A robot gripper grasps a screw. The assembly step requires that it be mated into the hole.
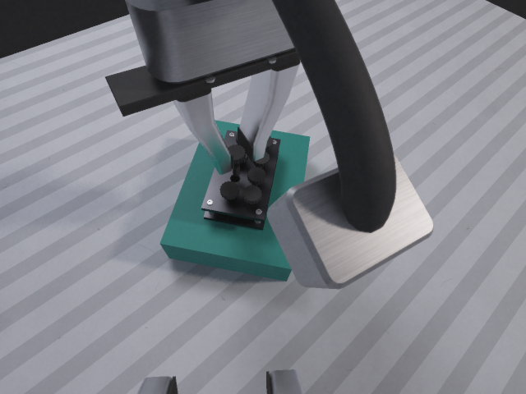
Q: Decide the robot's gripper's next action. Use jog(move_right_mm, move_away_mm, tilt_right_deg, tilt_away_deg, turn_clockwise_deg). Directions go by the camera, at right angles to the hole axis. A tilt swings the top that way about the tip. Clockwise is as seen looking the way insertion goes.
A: jog(-1.2, 0.8, 0, 0, 0)

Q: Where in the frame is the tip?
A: (236, 173)

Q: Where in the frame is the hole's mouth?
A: (235, 178)

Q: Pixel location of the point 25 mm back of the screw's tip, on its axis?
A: (235, 153)

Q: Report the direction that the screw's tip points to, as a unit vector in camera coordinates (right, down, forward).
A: [-0.05, 0.52, 0.85]

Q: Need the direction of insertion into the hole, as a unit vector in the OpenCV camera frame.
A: [-0.05, 0.52, 0.85]

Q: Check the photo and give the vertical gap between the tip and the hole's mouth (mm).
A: 8.3 mm

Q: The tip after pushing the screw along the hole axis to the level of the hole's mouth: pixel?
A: (236, 179)
